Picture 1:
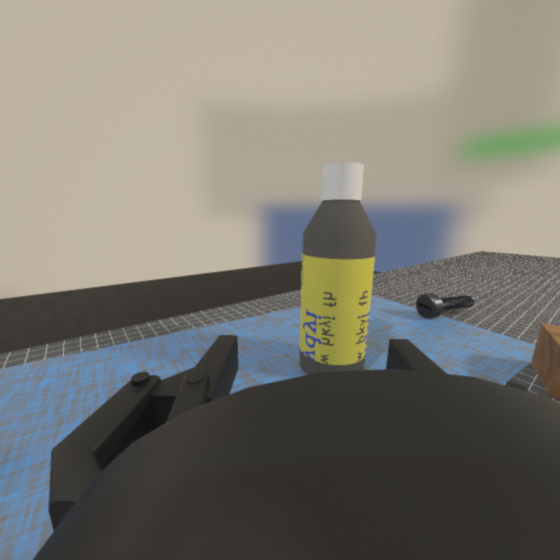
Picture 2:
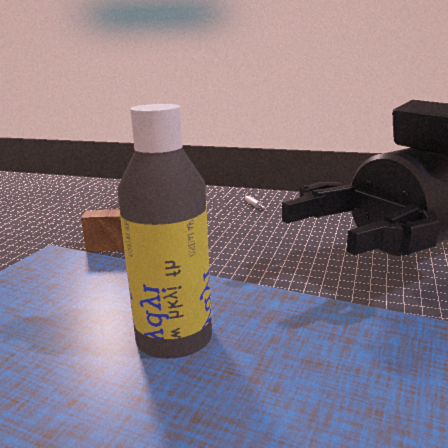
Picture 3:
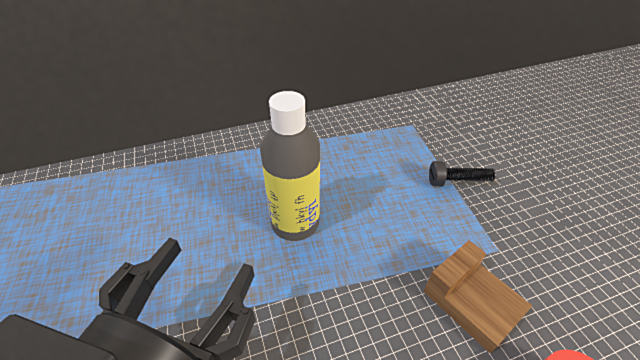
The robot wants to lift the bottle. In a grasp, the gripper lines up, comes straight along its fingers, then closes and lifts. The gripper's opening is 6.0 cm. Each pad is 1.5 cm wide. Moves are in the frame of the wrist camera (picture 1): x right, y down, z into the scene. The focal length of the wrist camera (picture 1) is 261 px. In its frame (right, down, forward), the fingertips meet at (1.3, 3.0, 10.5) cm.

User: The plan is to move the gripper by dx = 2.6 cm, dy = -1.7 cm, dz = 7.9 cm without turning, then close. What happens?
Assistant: It slips out as the fingers close.
